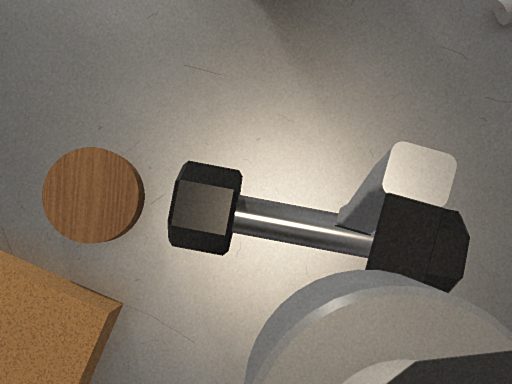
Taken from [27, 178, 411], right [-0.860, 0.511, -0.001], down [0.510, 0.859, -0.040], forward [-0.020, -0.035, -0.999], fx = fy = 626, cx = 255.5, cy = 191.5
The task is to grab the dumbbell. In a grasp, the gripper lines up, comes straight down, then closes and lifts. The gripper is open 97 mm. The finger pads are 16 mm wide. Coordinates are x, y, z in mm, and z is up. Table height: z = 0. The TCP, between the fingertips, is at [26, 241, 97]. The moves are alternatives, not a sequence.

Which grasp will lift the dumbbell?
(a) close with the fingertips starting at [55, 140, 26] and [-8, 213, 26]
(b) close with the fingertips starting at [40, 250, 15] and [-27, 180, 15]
(b)
